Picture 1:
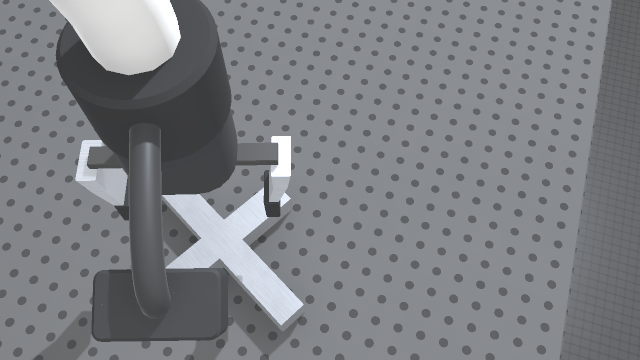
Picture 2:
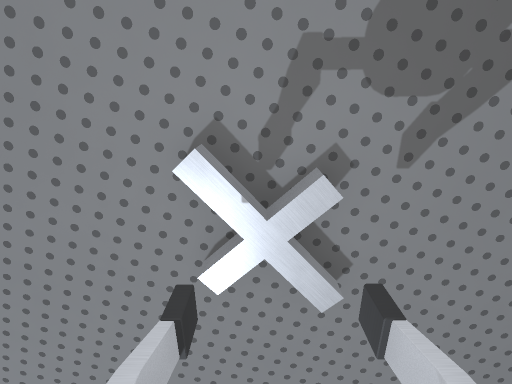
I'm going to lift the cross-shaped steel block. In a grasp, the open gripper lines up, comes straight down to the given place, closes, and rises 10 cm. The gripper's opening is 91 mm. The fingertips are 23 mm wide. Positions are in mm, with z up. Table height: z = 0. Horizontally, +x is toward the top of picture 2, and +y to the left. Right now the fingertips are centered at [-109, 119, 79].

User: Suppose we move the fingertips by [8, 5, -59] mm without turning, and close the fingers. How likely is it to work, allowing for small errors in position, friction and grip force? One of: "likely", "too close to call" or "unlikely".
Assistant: too close to call

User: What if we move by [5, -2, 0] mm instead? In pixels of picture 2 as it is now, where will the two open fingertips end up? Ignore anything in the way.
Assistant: [200, 295] and [366, 294]

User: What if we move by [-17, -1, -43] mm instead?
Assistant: [212, 277] and [335, 277]
